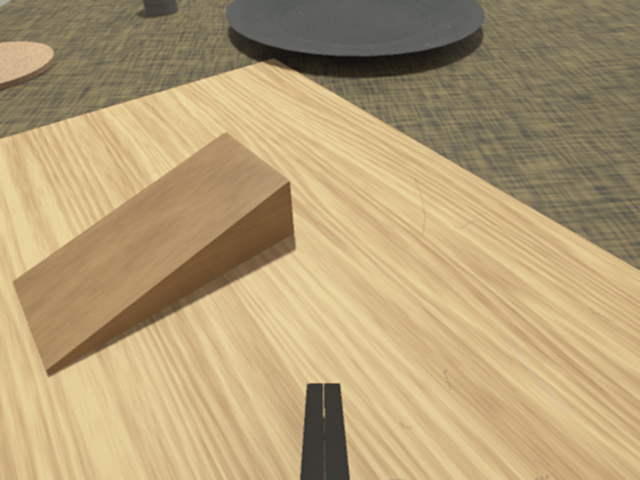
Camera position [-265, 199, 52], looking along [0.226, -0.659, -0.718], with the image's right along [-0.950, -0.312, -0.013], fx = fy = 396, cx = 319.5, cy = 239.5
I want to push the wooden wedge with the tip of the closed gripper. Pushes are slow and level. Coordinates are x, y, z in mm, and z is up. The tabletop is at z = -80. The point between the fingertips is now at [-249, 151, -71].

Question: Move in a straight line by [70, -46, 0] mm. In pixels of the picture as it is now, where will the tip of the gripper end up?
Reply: [202, 247]

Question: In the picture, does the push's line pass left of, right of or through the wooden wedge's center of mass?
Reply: Through it

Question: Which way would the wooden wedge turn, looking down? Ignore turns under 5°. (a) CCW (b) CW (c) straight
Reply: c

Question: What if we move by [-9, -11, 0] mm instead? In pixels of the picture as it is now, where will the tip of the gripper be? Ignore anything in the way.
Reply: [361, 376]

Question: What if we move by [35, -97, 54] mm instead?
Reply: [313, 85]
